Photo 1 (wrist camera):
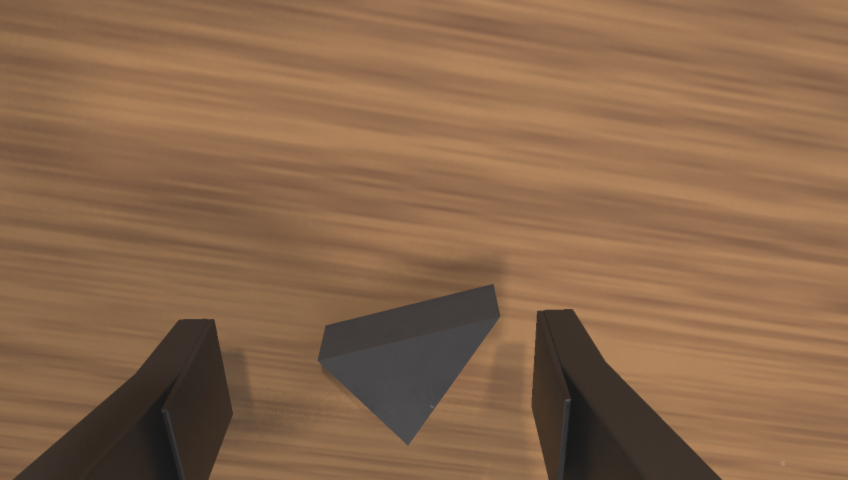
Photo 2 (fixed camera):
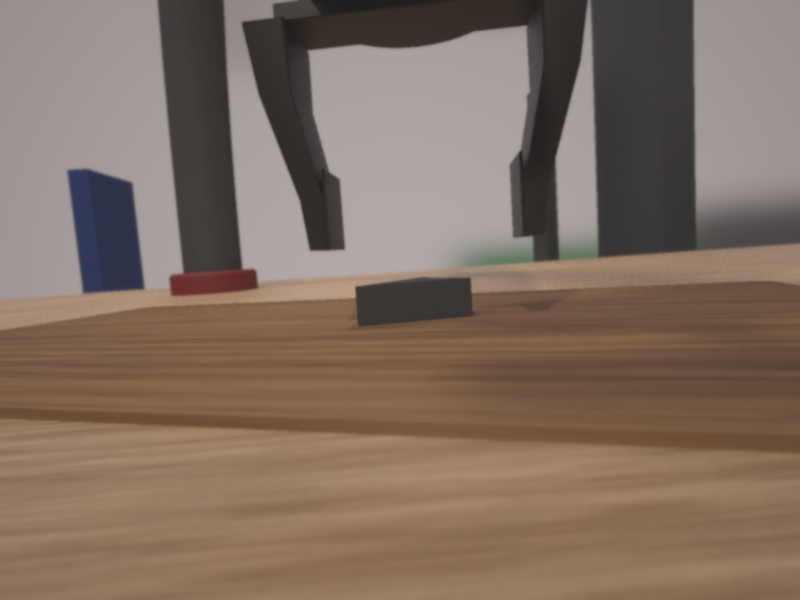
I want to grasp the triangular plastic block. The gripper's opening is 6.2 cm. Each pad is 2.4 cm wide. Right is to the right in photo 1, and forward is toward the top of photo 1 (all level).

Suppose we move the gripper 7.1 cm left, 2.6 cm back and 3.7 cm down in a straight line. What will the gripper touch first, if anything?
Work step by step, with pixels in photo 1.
Path of the gripper's tip: [379, 363] to [123, 359]
Height above the table: 2.8 cm to -0.9 cm
After 3.1 cm, a finger hits the triangular plastic block at [406, 399].
Answer: The triangular plastic block
